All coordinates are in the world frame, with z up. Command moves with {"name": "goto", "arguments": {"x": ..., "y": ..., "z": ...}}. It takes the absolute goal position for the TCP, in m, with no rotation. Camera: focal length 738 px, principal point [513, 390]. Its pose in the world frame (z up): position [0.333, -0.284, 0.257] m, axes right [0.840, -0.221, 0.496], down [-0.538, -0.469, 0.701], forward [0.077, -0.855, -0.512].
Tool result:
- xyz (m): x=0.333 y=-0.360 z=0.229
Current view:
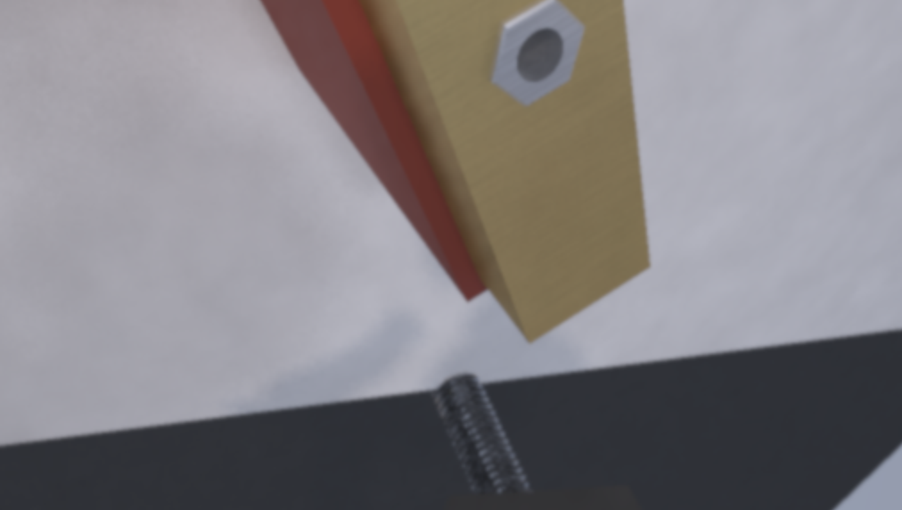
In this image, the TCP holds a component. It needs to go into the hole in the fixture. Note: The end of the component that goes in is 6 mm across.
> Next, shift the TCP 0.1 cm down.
{"name": "goto", "arguments": {"x": 0.333, "y": -0.360, "z": 0.228}}
